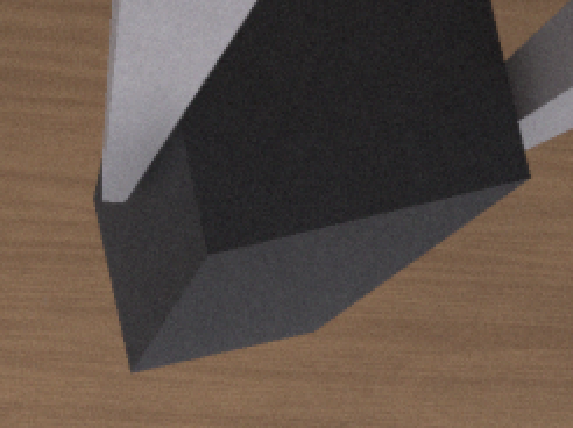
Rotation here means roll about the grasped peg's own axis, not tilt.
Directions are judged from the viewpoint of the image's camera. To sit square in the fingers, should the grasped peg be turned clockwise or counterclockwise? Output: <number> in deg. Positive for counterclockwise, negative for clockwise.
-12

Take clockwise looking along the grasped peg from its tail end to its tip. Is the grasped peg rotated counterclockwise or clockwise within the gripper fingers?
counterclockwise

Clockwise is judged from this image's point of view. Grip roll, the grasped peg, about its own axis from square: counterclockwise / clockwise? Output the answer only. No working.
counterclockwise

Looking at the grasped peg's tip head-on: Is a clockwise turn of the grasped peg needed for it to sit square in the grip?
no
